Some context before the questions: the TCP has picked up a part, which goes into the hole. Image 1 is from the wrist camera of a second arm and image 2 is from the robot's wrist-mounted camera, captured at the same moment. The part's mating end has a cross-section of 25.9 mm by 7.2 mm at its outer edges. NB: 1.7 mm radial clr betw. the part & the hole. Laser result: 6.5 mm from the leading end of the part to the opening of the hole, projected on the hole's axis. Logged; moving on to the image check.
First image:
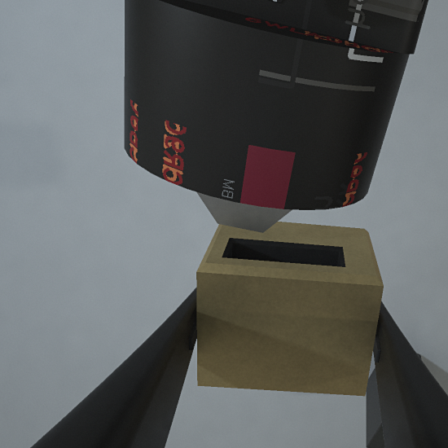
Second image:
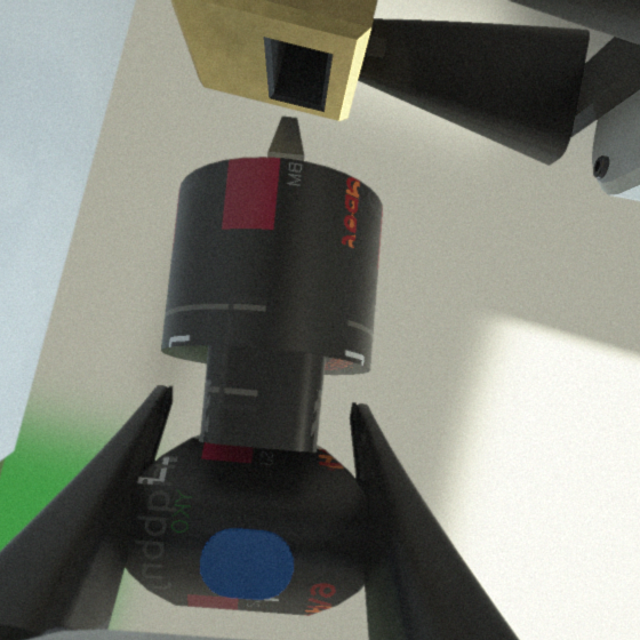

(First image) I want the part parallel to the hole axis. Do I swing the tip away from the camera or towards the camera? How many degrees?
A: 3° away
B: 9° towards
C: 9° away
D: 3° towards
B
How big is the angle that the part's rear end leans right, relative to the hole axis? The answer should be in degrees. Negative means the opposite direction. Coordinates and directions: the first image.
6
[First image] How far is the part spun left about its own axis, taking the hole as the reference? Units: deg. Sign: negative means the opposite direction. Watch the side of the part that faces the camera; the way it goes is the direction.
1
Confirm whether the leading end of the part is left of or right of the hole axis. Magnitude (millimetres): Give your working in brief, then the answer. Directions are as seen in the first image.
Tip at [241, 225], hole at [285, 251]
Gap along the axis ≈ 6.5 mm
Pushed straight in, it lands at [240, 247]
Its miss has a component of 44.8 px left
Scale that way ≈ 3.82 px/mm
Offset = 44.8 / 3.82 = 11.7 mm
Final answer: left, 11.7 mm
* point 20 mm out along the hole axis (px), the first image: [290, 179]
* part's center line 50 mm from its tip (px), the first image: [273, 18]
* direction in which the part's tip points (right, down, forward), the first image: [-0.22, 0.83, 0.52]
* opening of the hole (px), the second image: [297, 78]
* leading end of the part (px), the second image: [288, 128]
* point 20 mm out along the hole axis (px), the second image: [273, 177]
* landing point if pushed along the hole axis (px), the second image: [295, 99]
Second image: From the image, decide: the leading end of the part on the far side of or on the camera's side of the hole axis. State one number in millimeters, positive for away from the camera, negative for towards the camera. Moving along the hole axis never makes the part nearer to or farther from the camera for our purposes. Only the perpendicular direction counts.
11.8
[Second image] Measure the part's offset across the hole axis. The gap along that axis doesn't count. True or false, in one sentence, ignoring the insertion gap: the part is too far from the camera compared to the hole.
True, it is too far from the camera.
